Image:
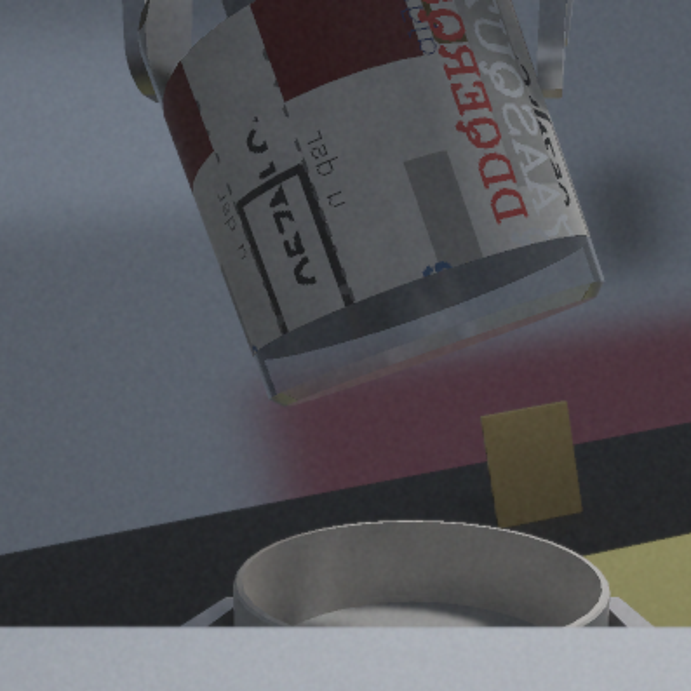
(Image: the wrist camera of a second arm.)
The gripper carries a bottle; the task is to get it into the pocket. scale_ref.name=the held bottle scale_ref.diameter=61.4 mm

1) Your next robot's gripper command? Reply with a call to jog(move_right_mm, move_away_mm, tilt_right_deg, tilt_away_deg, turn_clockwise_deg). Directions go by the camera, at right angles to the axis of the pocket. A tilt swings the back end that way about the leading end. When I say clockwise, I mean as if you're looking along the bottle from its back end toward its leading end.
jog(-1.6, -2.9, 21, -4, 0)
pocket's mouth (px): (424, 569)
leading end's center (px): (440, 353)
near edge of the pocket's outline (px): (419, 648)
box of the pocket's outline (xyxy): [244, 521, 600, 647]
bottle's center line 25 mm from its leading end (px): (393, 218)
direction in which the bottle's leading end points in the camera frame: [0.33, 0.94, 0.07]
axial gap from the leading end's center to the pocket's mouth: 39 mm
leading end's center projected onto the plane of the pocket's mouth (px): (433, 564)
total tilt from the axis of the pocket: 22°
